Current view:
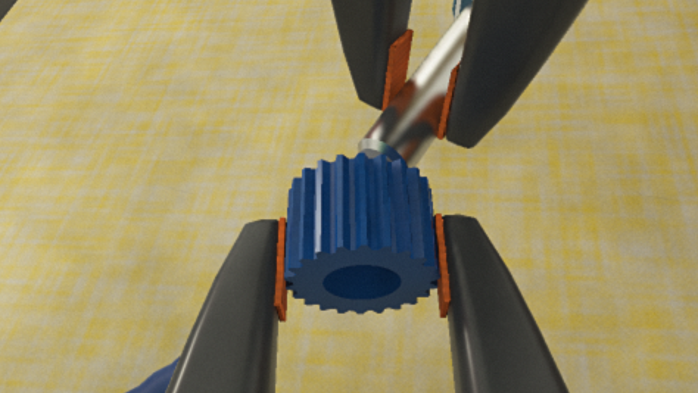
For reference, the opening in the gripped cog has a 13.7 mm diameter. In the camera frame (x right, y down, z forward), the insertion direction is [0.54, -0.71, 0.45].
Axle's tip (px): [379, 165]
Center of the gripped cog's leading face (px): [359, 195]
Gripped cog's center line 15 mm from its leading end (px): [361, 266]
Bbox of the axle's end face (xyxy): [359, 148, 399, 181]
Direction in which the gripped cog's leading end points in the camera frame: [-0.01, -0.82, 0.57]
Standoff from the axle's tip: 8 mm
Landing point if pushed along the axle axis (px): [381, 166]
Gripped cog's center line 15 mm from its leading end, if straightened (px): [315, 255]

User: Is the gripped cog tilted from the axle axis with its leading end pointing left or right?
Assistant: Left

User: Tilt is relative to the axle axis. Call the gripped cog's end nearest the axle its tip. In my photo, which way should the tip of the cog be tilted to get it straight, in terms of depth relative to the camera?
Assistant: Toward the camera

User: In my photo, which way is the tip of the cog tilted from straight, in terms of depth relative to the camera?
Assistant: Away from the camera

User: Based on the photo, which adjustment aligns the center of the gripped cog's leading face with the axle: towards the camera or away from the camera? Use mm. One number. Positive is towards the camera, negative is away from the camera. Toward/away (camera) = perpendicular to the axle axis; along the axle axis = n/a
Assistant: 0
